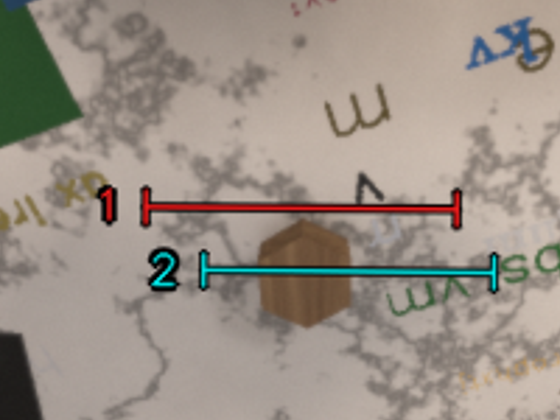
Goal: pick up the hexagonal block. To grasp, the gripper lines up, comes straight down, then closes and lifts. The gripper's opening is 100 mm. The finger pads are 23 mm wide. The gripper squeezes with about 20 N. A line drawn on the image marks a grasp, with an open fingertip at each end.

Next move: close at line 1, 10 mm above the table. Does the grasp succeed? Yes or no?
No
